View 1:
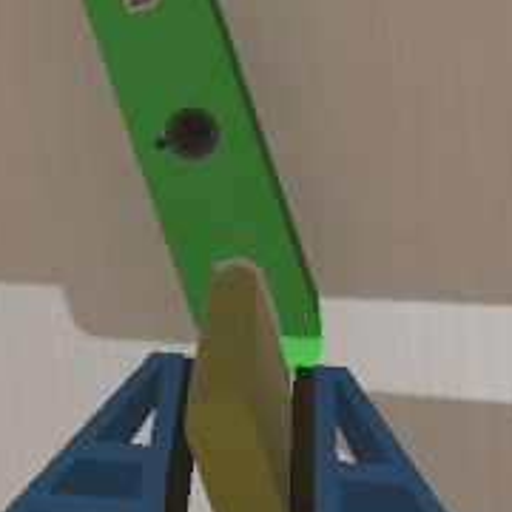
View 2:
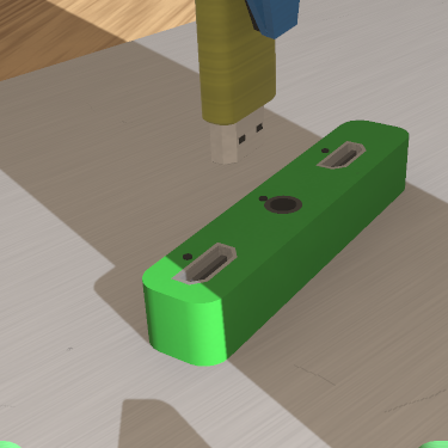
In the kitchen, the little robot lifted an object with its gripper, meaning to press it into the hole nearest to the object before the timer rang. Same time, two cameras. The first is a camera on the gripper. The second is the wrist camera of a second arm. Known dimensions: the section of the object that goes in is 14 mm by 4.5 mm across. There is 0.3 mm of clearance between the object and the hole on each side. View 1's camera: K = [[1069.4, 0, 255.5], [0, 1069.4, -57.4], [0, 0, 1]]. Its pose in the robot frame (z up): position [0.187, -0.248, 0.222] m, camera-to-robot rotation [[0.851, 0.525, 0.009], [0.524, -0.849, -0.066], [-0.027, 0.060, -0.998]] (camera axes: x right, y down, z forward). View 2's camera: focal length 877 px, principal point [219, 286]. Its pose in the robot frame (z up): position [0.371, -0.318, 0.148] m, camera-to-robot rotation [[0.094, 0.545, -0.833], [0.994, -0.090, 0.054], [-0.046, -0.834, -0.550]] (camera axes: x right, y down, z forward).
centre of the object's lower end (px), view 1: [251, 306]
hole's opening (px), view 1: [251, 304]
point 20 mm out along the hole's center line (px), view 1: [246, 359]
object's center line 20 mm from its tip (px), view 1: [246, 372]
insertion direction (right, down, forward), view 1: [0.03, -0.06, 1.00]
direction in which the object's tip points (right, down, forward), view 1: [0.02, -0.06, 1.00]
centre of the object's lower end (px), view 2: [241, 151]
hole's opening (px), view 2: [208, 264]
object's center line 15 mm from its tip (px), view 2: [238, 77]
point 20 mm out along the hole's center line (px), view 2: [203, 176]
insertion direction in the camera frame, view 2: [0.05, 0.83, 0.55]
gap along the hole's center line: 22.7 mm
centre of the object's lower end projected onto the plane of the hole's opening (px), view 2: [245, 251]
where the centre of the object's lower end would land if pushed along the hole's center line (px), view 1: [255, 250]
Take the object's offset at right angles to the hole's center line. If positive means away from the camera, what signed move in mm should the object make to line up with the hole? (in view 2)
-4.6 mm
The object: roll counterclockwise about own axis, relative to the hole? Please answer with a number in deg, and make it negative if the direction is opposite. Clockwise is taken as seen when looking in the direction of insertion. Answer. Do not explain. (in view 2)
0
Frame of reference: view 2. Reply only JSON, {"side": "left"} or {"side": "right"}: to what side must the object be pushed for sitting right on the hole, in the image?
{"side": "left"}
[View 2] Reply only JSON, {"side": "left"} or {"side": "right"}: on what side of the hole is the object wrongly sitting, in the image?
{"side": "right"}
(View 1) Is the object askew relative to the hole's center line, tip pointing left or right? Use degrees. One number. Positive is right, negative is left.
0
